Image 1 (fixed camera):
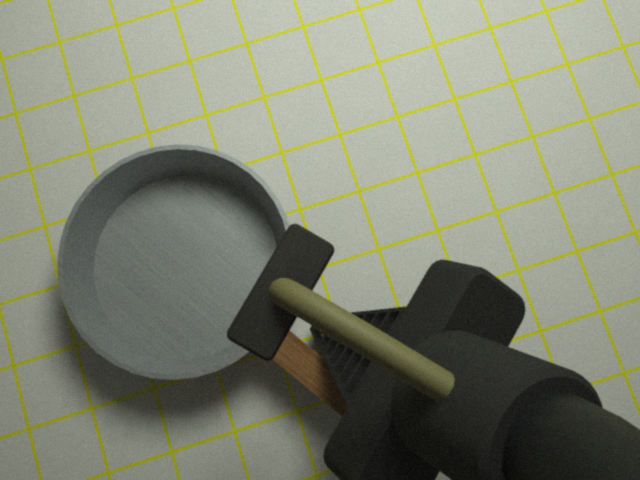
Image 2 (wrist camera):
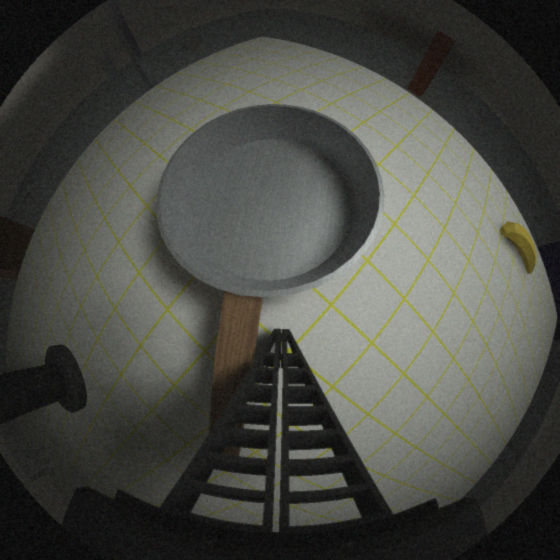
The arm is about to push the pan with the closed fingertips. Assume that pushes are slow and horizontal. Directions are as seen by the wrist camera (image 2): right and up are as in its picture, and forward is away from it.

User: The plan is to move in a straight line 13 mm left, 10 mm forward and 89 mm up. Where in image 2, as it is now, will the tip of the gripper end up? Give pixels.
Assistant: (264, 212)

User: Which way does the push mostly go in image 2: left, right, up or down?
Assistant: up

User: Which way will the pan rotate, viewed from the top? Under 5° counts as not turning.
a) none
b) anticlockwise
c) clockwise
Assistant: a

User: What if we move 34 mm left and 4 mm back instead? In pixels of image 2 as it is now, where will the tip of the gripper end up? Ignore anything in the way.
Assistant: (232, 332)

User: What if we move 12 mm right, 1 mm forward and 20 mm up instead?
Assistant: (299, 303)

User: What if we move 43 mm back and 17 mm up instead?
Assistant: (282, 319)
